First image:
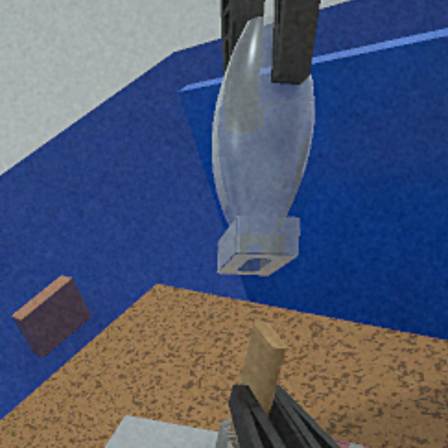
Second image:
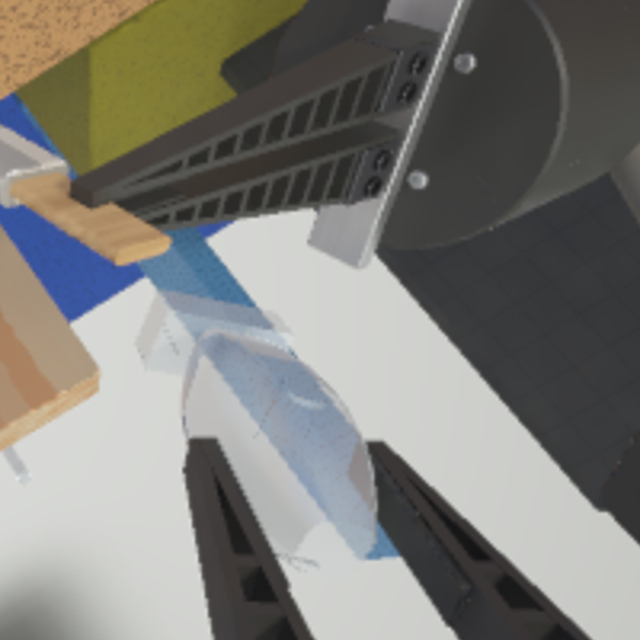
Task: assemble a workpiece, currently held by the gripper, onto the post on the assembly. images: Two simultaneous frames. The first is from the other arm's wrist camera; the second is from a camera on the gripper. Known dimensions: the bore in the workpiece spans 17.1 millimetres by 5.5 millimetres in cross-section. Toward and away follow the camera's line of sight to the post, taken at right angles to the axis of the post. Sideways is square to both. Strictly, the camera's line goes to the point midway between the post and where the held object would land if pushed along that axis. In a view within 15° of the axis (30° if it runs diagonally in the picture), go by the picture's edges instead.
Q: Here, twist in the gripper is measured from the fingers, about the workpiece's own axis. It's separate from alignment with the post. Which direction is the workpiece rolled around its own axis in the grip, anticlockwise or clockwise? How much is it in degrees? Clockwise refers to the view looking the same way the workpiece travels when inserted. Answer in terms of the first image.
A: 12 deg clockwise
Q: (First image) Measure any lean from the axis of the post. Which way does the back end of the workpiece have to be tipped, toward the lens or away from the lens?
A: Toward the lens
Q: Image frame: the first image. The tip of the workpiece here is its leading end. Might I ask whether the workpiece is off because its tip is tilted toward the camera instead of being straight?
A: Yes
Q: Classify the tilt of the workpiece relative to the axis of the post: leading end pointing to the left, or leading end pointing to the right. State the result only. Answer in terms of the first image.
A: right
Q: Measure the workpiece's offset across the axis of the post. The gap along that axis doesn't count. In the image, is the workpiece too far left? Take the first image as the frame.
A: Yes
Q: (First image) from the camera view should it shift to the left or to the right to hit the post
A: to the right
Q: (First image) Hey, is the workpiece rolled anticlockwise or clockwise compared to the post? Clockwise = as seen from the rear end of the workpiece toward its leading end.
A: clockwise
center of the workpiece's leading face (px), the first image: (253, 265)
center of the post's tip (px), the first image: (269, 334)
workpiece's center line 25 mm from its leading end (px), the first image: (258, 168)
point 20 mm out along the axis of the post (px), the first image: (286, 263)
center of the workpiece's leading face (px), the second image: (205, 329)
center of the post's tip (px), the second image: (143, 250)
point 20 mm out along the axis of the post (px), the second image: (217, 296)
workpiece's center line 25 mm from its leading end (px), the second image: (246, 400)
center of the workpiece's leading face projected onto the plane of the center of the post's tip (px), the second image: (136, 283)
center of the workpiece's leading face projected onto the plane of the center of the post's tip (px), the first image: (239, 333)
